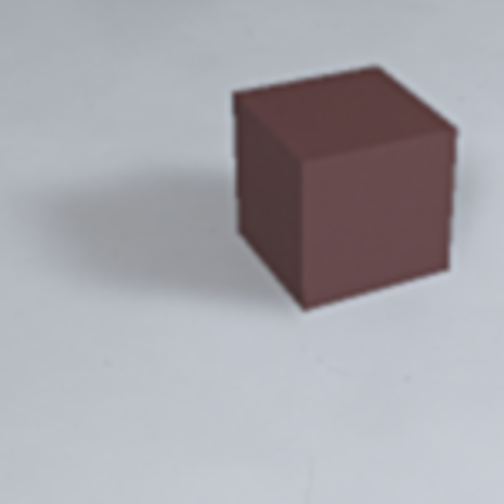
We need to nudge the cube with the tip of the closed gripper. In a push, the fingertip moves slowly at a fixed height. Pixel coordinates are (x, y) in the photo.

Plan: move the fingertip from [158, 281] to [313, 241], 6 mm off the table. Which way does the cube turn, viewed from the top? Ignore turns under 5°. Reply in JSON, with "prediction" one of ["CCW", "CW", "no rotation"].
{"prediction": "no rotation"}
